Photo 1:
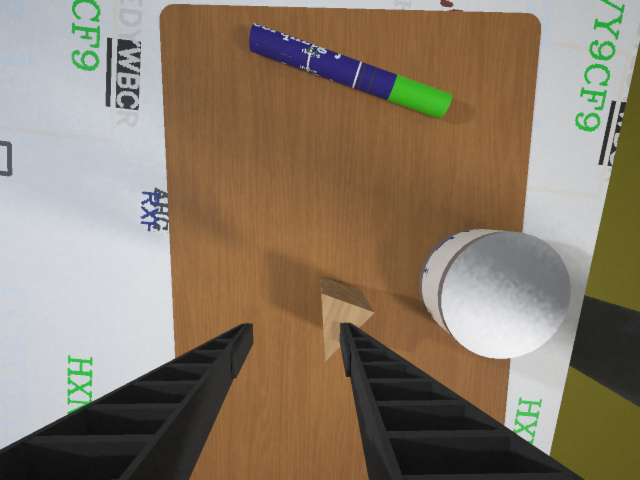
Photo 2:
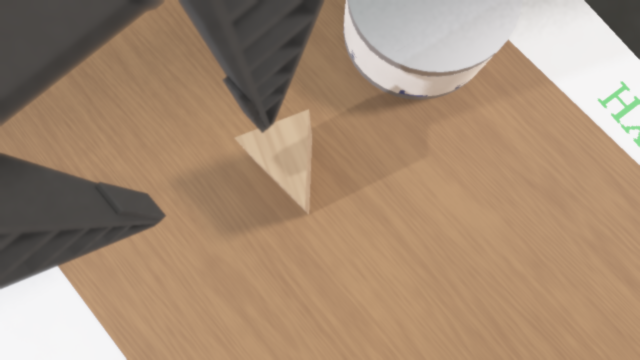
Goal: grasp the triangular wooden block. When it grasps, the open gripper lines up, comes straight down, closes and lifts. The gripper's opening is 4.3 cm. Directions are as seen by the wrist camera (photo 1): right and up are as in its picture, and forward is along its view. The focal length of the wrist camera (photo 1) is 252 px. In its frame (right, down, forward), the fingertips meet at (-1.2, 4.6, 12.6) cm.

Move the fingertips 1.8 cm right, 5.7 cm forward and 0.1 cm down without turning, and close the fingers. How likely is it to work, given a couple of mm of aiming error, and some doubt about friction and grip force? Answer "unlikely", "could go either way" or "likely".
unlikely
